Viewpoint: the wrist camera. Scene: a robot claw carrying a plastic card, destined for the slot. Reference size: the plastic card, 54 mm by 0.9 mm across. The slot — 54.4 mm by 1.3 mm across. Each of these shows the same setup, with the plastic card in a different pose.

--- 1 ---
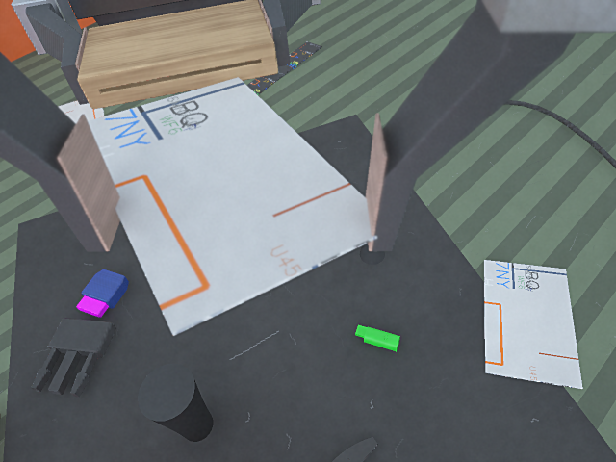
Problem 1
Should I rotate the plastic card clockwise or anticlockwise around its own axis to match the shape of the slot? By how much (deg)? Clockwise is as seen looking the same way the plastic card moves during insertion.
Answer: Anticlockwise, 4.4 degrees
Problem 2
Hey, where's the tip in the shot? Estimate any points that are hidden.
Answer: (162, 100)
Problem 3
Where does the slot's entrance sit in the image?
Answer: (182, 76)
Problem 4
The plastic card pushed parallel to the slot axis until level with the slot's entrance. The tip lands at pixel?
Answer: (162, 85)

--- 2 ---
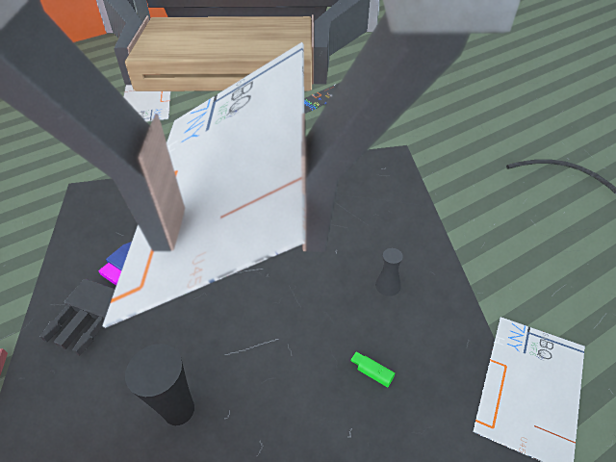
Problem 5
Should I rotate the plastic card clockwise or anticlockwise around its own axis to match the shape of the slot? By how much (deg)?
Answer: Clockwise, 31.4 degrees
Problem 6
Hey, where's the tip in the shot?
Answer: (235, 84)
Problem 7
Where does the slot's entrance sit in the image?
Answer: (220, 76)
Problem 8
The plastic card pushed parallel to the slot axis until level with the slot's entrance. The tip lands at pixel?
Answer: (237, 71)

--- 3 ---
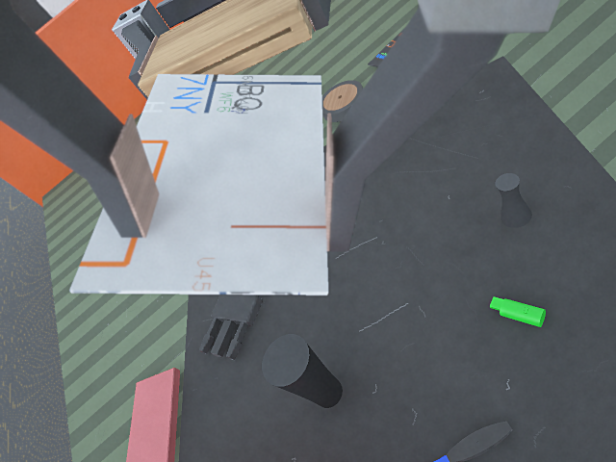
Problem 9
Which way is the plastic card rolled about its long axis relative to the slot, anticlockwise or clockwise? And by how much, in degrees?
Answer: Clockwise, 26.0 degrees
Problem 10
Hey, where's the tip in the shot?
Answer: (239, 75)
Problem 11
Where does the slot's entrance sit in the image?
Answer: (221, 62)
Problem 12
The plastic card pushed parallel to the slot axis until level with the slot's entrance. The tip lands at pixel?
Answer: (242, 60)
